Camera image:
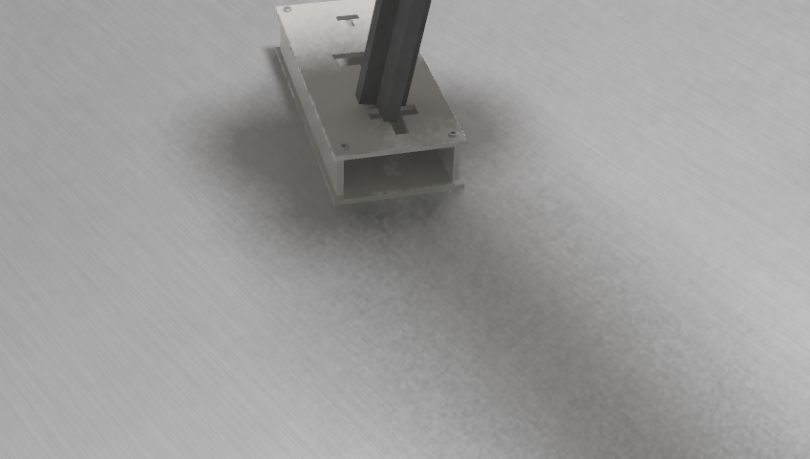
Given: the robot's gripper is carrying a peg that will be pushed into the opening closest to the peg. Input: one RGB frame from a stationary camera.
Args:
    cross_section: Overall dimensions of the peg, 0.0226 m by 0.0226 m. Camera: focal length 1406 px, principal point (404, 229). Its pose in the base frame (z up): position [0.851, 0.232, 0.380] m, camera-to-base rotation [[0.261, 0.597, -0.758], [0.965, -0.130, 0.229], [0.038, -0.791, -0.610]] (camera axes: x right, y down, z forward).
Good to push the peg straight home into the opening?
No. Swing the peg's rear end 10° left and 3° to the near side, pivoting on its leading end. Move the peg 5.8 mm right and 5.7 mm to the near side. Then guide it straight in.
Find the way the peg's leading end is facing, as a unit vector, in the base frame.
[0.00, -0.18, -0.98]
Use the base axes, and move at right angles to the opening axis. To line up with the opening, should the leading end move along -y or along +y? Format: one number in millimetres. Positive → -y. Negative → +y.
-4.0
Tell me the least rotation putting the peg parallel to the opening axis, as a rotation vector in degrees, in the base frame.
[10, 0, 0]
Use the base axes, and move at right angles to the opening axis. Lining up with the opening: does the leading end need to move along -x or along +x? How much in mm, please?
7.0 mm +x
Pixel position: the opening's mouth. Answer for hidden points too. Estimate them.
(396, 120)
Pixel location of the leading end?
(384, 109)
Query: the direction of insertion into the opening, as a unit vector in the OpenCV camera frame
[-0.04, 0.79, 0.61]
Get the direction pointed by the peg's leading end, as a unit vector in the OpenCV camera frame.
[-0.21, 0.80, 0.56]
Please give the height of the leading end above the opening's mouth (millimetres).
2.2
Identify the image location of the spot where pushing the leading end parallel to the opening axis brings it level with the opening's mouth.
(384, 113)
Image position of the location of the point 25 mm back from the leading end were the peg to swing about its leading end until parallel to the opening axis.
(385, 61)
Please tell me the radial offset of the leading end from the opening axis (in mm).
8.1
